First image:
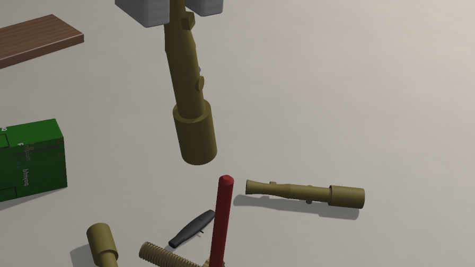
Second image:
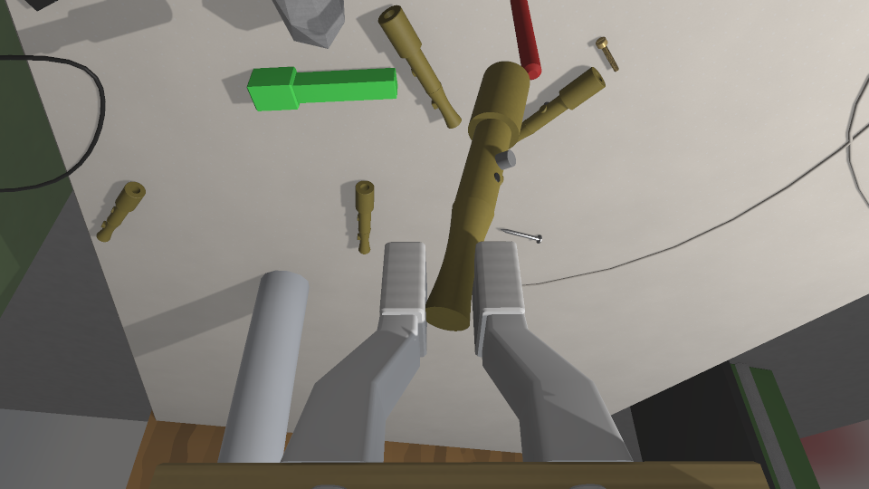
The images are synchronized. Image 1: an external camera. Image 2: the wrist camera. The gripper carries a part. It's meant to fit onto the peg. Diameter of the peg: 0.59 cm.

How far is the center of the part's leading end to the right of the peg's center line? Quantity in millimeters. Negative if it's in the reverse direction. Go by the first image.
-11
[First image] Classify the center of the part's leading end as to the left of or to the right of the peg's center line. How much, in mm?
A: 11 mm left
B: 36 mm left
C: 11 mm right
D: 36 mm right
A
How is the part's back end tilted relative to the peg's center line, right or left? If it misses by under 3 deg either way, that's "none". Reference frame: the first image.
Left
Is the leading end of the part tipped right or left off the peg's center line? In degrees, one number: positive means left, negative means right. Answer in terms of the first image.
-10
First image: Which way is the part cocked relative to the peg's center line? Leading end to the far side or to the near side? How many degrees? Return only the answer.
9 deg to the far side
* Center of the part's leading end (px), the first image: (199, 152)
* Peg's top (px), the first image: (226, 177)
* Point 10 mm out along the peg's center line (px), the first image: (229, 157)
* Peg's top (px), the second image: (532, 74)
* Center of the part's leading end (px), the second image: (506, 81)
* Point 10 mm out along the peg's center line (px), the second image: (536, 95)
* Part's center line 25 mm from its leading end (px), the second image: (490, 141)
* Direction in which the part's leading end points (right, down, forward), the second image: [0.24, -0.80, 0.55]
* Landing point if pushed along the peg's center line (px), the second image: (503, 57)
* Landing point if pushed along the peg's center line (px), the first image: (197, 175)
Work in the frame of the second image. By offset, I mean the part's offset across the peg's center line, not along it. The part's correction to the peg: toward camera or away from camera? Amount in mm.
Away from camera, 8 mm.
